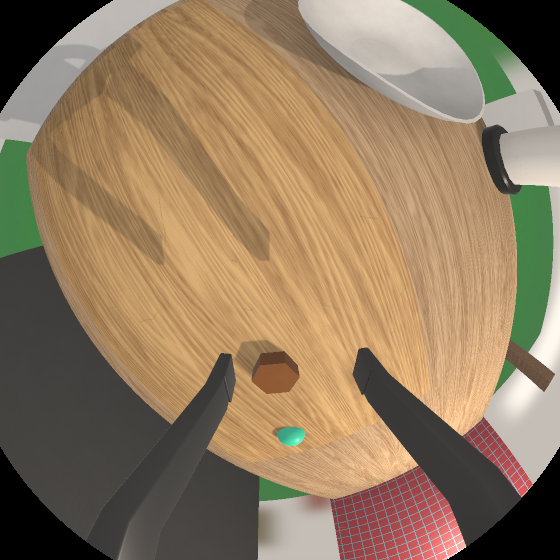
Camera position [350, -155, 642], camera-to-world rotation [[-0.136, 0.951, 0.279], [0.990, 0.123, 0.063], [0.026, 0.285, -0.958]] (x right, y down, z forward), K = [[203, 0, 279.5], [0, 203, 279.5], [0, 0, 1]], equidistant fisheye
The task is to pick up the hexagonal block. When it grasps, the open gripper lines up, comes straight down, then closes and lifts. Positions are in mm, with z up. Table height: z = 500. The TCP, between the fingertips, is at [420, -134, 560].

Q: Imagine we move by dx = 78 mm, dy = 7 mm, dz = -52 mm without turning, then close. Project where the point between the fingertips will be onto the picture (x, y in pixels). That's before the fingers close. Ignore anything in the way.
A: [283, 392]

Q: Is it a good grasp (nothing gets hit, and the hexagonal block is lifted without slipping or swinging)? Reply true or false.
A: false
